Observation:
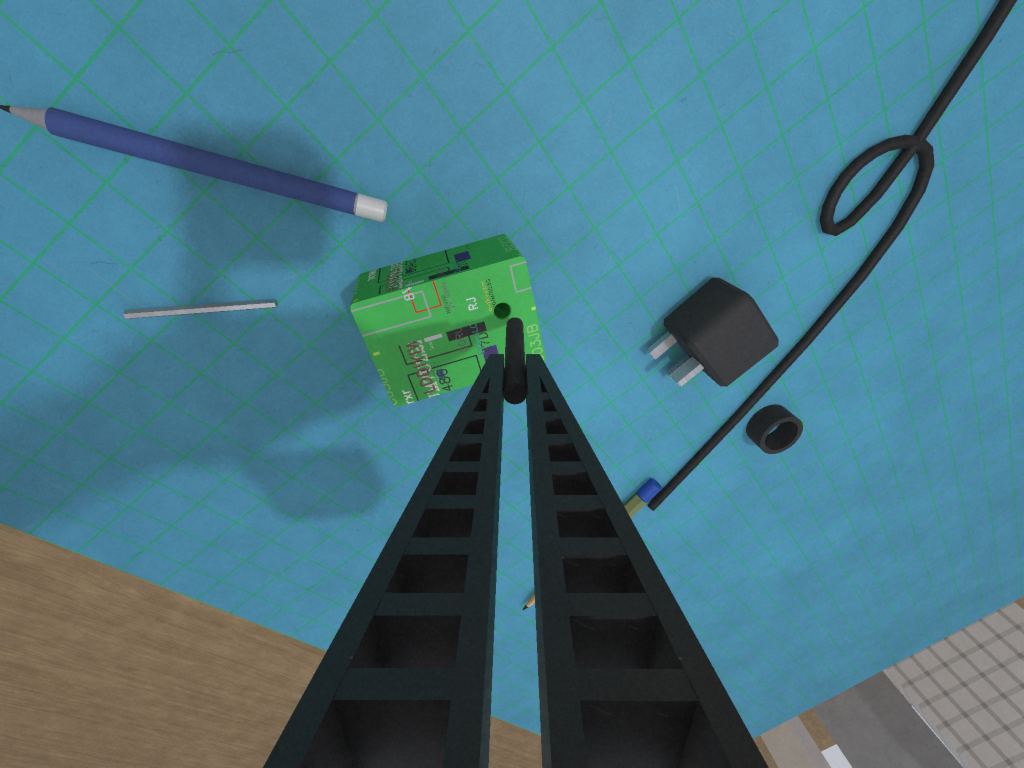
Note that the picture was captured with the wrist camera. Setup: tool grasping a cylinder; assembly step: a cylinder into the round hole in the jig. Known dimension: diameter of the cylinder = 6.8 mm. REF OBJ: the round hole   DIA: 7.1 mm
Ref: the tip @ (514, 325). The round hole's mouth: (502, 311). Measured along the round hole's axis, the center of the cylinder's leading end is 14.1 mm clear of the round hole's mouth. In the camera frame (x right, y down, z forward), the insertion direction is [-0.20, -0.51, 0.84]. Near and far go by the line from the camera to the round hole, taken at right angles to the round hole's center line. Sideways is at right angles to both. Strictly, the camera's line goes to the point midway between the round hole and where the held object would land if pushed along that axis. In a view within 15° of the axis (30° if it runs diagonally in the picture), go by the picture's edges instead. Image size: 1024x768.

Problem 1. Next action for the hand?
Tilt the cylinder's back end 8° right and 9° away from the camera, pivoting on its tip. Shift the cylinder 2.0 mm left and 1.5 mm toward the camera. Then slide it straight in.
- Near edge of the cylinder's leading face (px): (511, 317)
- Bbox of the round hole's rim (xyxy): [494, 303, 510, 318]
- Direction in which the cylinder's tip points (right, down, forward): [0.01, -0.44, 0.90]
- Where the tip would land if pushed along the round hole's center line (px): (508, 312)
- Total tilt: 13°
